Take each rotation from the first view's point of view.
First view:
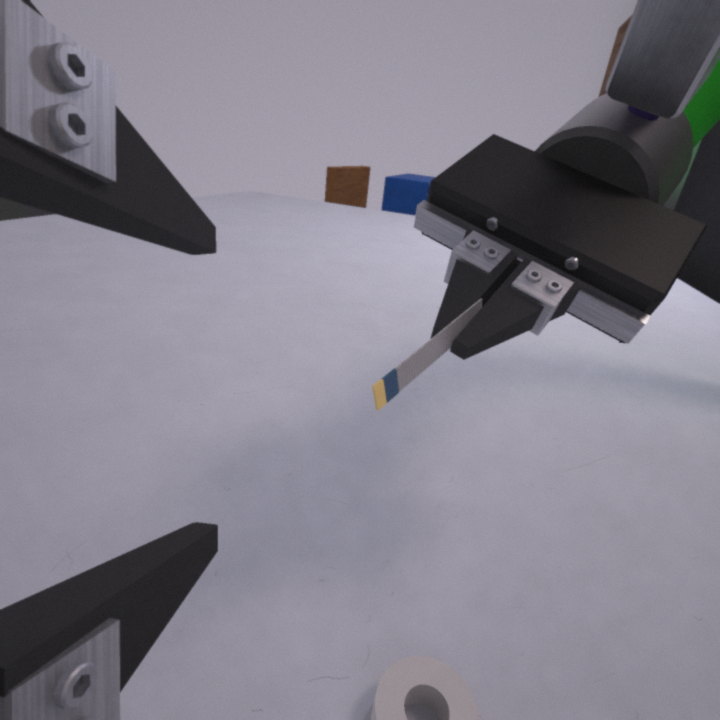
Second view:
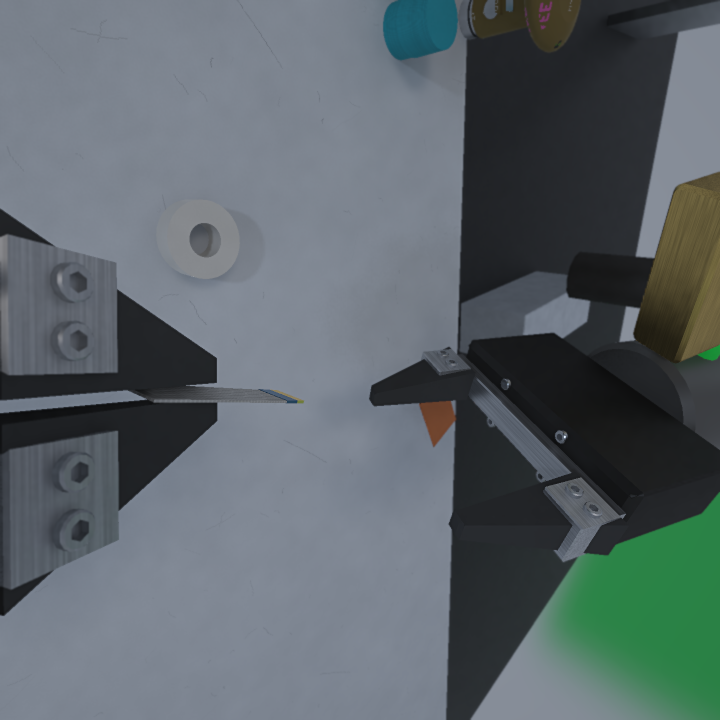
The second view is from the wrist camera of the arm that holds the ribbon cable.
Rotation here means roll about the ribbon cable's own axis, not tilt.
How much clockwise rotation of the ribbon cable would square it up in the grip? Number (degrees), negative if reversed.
+17

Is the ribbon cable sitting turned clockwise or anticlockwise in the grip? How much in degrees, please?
17° anticlockwise
